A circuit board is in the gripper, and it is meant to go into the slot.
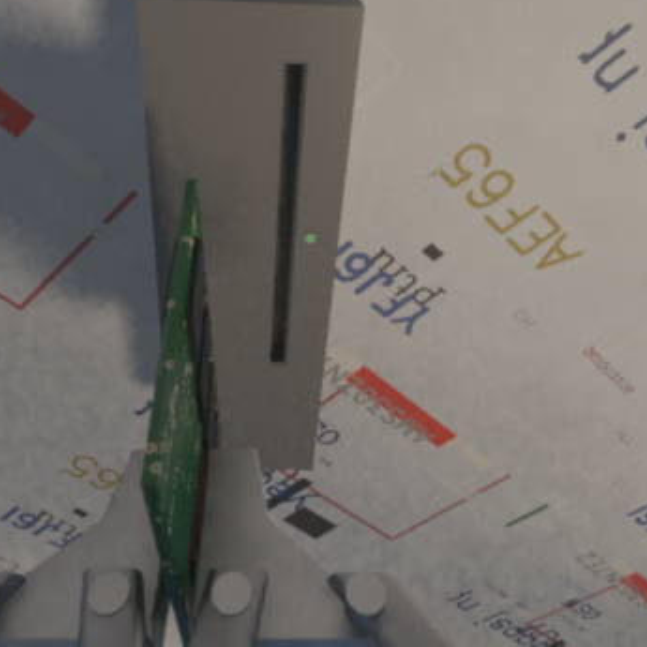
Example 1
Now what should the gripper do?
Swing the circuit board's back end 2 deg to the left and 7 deg toward the viewer, pivoting on its leading end. Roll it 2 deg clockwise, as seen from its back end. Move the circuit board 0.0135 m to the right and 0.0121 m toward the viewer. Then guide it straight in.
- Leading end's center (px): x=206, y=326
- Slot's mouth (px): x=284, y=236
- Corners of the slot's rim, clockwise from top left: x=284, y=64, x=303, y=65, x=283, y=364, x=269, y=363
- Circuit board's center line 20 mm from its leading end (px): x=199, y=423
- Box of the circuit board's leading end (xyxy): [187, 185, 220, 426]
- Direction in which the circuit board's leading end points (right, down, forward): [-0.03, -0.60, 0.80]
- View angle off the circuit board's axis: 49 deg
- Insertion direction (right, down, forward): [0.00, -0.51, 0.86]
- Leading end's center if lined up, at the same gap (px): x=285, y=279
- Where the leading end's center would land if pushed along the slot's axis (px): x=213, y=280
